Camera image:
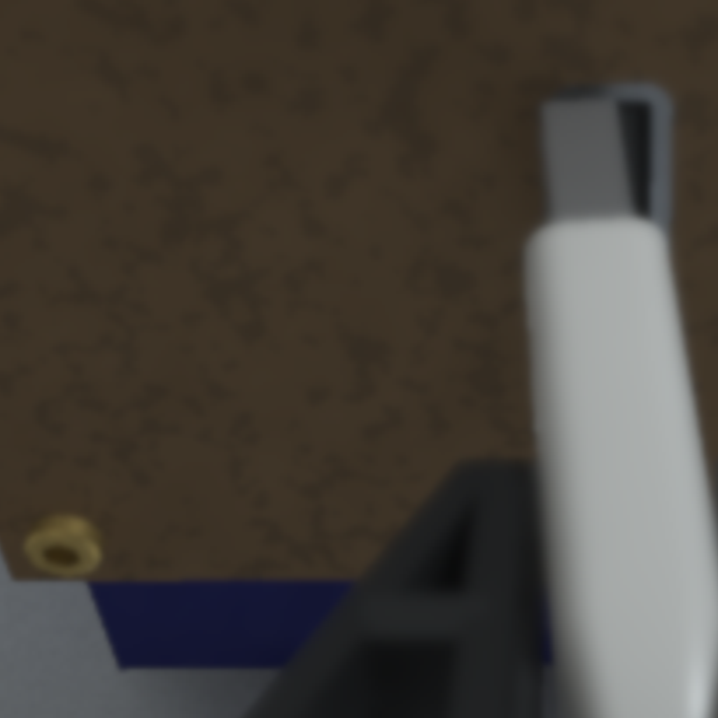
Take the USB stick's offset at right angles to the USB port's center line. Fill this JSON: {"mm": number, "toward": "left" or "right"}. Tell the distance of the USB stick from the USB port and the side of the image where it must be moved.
{"mm": 2, "toward": "right"}
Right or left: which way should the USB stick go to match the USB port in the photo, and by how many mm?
Right, 2 mm
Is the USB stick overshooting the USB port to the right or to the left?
left
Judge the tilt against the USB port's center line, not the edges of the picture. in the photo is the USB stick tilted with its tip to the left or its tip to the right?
left
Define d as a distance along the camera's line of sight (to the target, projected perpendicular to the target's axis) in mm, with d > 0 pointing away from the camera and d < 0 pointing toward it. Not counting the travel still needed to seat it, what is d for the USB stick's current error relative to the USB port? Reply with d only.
-1
